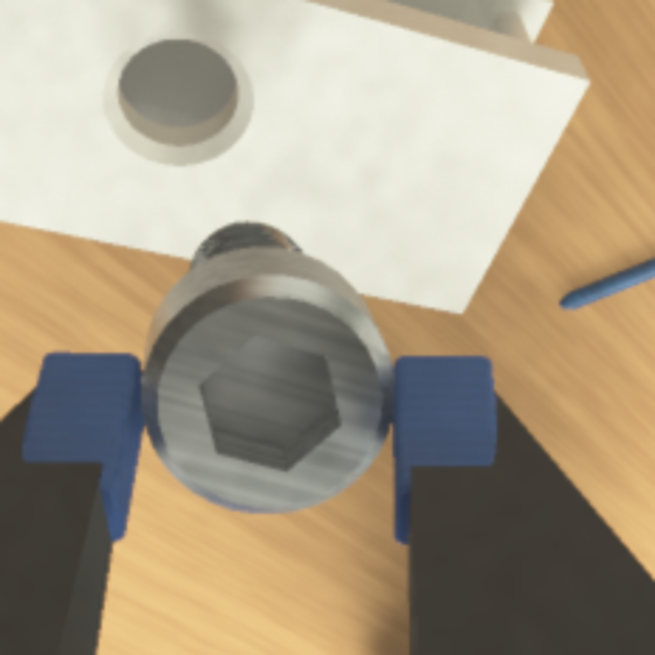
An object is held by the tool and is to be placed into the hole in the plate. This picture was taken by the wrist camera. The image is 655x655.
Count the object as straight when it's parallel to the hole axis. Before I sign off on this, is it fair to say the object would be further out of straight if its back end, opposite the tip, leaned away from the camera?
No
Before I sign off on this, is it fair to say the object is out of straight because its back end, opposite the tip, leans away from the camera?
No
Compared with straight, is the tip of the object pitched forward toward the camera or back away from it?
The tip is pitched back away from the camera.
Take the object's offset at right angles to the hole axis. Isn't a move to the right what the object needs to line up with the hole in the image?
No
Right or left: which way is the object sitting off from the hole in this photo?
right
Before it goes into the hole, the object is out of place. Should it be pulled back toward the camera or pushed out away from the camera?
Pulled back
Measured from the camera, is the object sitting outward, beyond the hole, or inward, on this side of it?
Outward
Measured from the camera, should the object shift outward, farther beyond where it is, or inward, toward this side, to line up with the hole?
Inward
